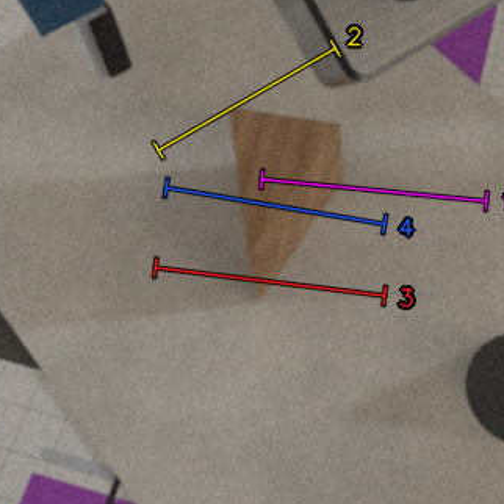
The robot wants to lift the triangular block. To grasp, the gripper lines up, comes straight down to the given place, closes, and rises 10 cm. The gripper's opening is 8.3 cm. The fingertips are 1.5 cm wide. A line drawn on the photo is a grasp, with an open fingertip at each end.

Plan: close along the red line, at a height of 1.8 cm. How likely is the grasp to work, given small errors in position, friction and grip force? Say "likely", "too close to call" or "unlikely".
likely
